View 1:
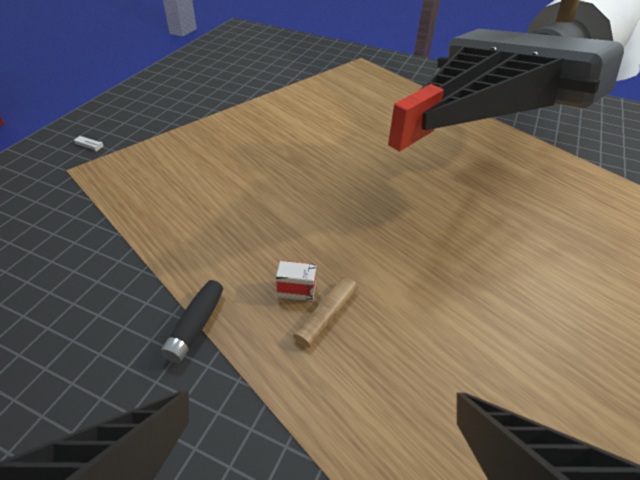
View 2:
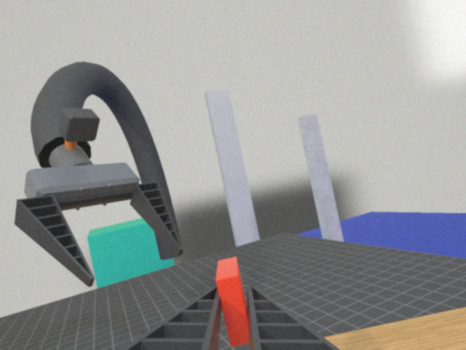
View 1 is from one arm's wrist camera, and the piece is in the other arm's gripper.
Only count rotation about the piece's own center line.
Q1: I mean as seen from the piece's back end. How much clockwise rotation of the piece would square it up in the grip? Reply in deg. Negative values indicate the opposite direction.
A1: +13

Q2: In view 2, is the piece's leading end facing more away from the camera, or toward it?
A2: Away

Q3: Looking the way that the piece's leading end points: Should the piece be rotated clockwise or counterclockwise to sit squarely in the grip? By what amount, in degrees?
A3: 13° clockwise
